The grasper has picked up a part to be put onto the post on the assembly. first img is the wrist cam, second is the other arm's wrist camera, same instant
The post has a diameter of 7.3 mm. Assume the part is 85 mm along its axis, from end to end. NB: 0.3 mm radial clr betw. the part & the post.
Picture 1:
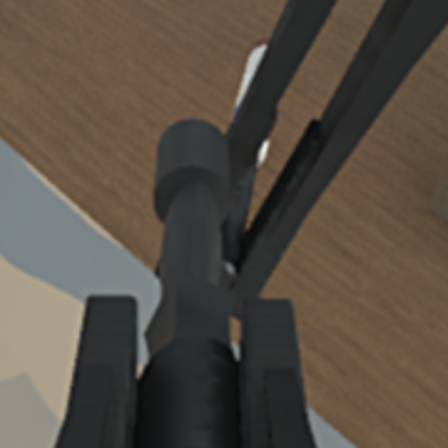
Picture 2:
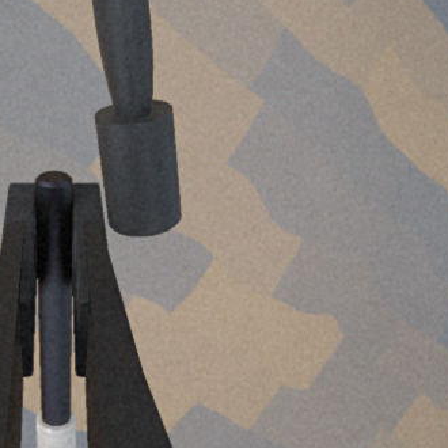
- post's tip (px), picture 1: (215, 278)
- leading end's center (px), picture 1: (192, 150)
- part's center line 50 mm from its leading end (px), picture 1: (189, 314)
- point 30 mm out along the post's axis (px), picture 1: (195, 366)
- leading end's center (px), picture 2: (144, 219)
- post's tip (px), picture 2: (53, 176)
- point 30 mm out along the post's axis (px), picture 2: (52, 20)
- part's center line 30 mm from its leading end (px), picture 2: (124, 36)
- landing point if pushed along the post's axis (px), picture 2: (144, 224)
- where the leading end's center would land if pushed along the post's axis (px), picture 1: (193, 148)
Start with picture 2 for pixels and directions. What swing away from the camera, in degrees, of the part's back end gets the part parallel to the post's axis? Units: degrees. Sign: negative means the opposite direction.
-0.5
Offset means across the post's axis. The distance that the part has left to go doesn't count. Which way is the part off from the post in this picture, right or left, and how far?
Right, 16 mm
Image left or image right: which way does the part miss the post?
Image right
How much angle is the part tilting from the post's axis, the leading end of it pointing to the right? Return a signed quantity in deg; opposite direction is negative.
8.0
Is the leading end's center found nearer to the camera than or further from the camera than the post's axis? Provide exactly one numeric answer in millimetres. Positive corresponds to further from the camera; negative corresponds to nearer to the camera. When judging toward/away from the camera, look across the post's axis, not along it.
-19
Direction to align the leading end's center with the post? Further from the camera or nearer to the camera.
further
